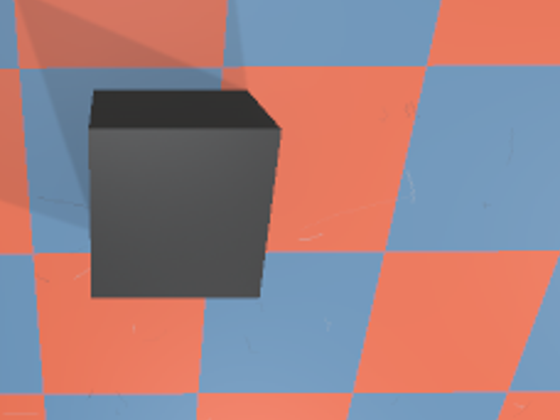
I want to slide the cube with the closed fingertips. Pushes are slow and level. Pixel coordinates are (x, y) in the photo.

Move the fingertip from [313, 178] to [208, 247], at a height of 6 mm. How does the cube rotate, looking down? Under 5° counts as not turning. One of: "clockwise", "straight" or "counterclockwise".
clockwise
